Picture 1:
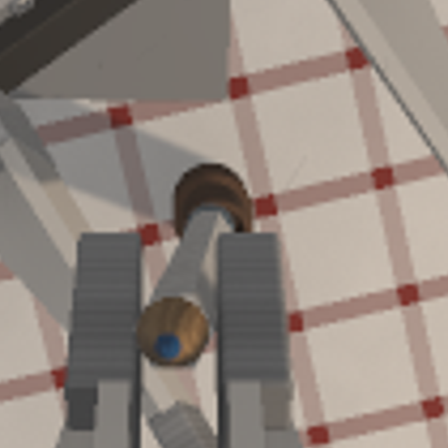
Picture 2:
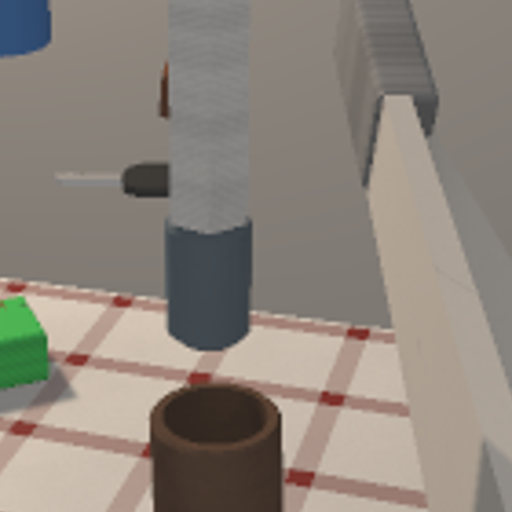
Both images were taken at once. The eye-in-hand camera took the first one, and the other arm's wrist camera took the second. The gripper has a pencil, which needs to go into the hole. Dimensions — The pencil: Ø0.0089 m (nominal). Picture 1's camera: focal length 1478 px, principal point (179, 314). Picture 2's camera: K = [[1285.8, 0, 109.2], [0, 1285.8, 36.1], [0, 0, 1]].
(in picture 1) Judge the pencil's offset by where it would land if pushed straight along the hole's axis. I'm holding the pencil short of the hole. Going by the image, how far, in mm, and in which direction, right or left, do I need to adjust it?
1.6 mm, right

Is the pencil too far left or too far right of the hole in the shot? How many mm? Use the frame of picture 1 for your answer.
Left, 1.6 mm

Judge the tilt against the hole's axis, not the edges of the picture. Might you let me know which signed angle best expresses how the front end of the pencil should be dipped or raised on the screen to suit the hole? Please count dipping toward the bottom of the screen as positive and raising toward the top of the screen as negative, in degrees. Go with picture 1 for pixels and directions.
-2°

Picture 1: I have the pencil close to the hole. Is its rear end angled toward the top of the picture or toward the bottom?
Top

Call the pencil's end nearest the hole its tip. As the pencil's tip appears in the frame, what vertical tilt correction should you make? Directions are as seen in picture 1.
Tip tilted up

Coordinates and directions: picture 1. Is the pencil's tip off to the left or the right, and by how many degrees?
The right, 3°

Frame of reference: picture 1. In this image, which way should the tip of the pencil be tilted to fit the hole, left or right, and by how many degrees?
Left, 3 degrees

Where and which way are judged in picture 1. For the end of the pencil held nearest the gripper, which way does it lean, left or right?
left

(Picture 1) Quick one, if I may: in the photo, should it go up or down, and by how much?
Down, 3.4 mm
